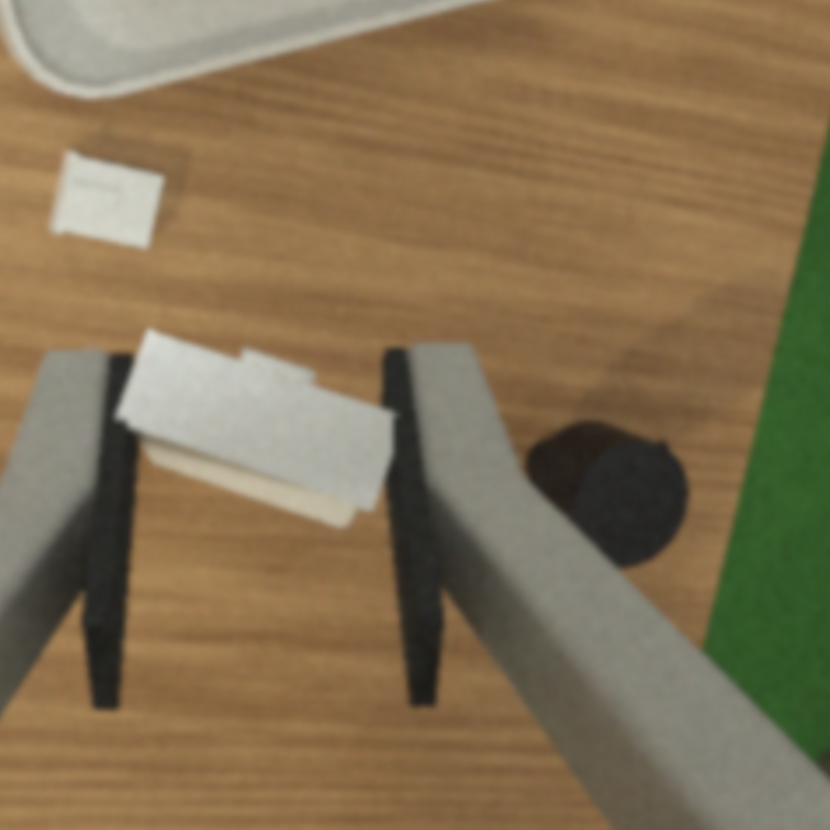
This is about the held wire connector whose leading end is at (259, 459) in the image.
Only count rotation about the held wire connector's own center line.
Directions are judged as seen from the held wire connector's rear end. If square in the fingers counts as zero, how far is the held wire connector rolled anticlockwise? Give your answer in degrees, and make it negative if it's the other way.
-20

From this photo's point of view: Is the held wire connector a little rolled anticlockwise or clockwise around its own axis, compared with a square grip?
Clockwise

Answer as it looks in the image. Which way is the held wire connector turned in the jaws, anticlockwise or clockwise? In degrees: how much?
Clockwise, 20 degrees

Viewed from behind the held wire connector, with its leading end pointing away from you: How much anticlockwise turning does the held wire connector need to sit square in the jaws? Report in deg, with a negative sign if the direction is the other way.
20
